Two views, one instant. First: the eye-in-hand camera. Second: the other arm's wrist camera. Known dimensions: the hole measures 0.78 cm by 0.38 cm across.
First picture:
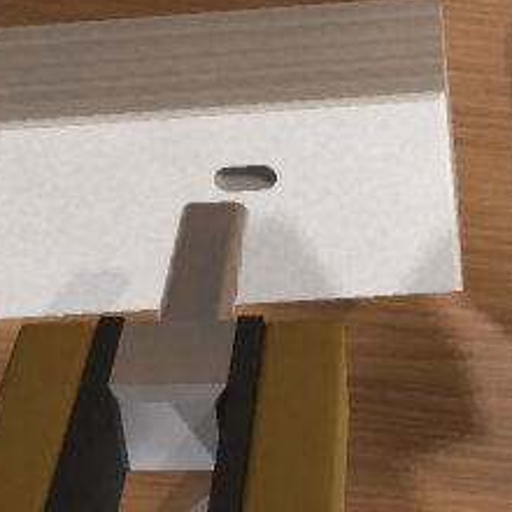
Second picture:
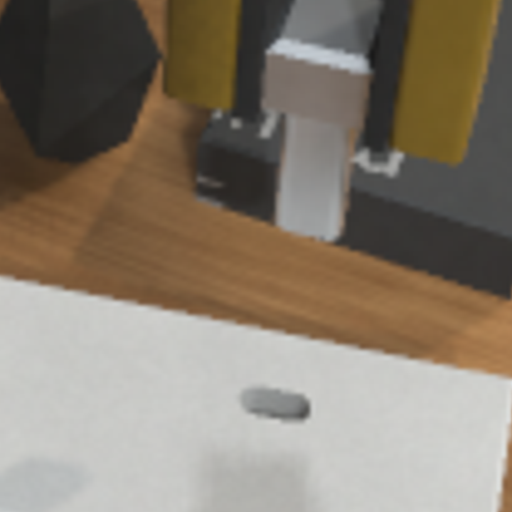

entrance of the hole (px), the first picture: (245, 178)
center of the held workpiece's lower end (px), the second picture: (308, 225)
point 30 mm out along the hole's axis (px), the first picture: (213, 364)
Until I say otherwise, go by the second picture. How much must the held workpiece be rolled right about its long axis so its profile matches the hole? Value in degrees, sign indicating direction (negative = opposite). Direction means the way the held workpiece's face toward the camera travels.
+4
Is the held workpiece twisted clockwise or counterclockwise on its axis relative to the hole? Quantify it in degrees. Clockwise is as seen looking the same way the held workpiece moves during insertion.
4° clockwise
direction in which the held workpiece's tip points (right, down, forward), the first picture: [0.02, -0.47, 0.88]
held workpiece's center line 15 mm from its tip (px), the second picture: (320, 126)
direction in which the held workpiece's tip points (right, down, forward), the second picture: [-0.03, 0.68, 0.73]
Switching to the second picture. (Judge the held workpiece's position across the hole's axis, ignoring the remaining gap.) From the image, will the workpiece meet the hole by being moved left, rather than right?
Yes
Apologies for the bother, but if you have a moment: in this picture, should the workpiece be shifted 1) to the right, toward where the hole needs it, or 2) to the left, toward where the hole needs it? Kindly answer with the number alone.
2
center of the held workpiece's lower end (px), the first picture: (215, 212)
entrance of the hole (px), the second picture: (275, 403)
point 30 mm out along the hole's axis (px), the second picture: (296, 221)
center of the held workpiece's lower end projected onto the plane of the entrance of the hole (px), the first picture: (235, 111)
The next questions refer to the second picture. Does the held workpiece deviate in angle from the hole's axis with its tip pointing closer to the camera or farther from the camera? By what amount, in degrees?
0°
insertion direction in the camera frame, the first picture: [0.02, -0.47, 0.88]
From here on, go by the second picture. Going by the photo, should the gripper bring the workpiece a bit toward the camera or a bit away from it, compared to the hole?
A bit toward the camera, 9.8 mm.
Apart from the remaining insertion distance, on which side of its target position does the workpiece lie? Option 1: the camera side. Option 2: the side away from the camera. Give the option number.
2
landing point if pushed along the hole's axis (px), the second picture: (294, 333)
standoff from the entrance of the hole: 18.3 mm
